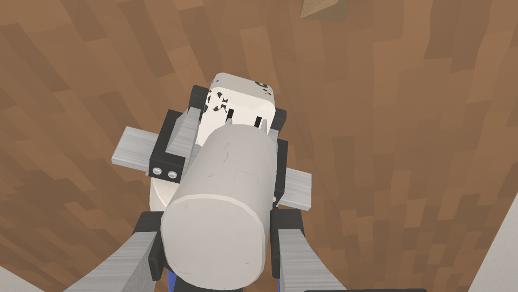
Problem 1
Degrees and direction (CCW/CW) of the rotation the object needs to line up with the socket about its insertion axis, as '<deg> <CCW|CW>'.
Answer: 18 CW
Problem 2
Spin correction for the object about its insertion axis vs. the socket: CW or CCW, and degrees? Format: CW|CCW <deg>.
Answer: CW 18
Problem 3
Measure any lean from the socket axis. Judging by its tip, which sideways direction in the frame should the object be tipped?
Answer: Left
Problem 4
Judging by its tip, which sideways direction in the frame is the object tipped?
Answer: Right
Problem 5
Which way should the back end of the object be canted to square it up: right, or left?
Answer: It should be canted right.
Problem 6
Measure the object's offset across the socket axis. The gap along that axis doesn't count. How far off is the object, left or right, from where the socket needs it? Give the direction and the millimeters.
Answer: 3 mm right
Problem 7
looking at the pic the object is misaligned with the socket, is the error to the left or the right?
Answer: to the right
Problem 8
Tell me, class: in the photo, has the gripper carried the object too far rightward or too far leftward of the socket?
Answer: It has carried it too far rightward.
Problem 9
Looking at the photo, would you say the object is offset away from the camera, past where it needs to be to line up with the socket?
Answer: No
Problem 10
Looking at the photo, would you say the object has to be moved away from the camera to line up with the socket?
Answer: Yes
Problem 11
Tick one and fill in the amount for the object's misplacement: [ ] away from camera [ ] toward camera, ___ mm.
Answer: Toward camera, 10 mm
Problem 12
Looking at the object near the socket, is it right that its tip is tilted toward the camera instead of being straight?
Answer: No
